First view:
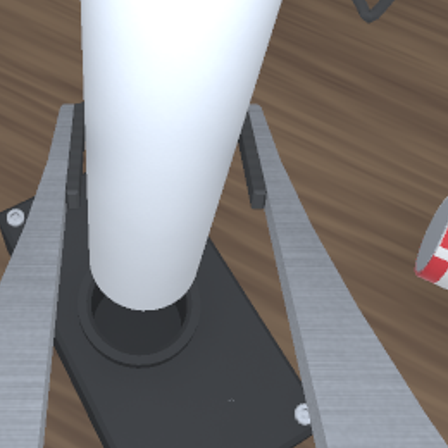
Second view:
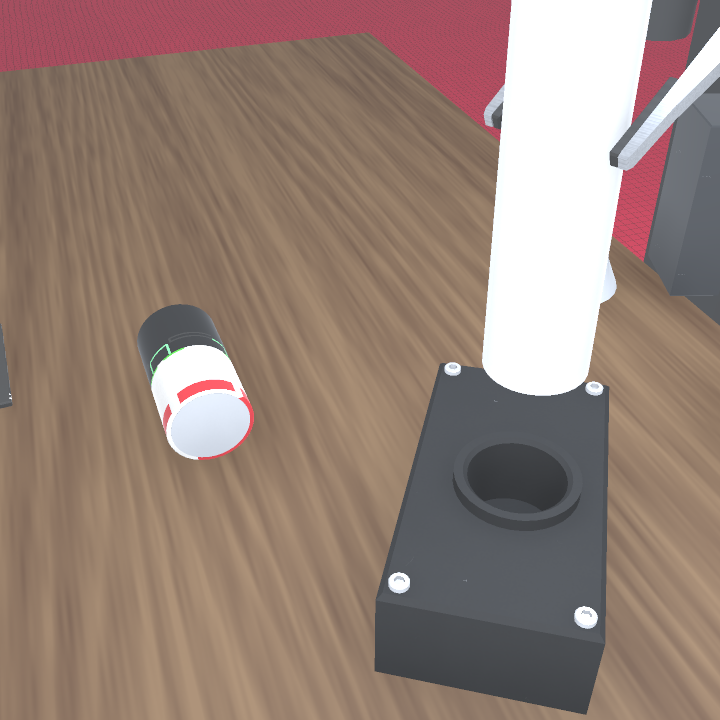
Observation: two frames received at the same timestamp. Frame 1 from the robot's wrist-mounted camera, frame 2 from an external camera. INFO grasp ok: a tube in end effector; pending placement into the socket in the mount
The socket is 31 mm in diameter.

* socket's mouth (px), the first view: (139, 301)
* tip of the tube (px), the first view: (143, 257)
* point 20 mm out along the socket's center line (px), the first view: (141, 280)
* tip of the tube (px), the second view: (535, 362)
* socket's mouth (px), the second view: (517, 473)
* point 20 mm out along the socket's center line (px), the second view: (524, 424)
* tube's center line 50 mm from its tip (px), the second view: (555, 200)
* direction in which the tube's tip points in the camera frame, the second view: [0.02, 0.81, 0.59]
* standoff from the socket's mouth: 42.2 mm
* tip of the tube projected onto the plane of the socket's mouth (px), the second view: (519, 471)
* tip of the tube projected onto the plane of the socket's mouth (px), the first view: (139, 304)
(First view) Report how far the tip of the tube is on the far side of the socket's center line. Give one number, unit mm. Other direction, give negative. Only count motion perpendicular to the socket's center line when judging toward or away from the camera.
-1.0
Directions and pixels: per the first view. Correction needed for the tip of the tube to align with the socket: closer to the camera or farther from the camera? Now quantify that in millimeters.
farther, 1.0 mm
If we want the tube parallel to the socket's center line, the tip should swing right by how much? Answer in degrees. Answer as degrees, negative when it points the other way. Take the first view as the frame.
1
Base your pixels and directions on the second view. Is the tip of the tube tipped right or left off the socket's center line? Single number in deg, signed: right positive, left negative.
1
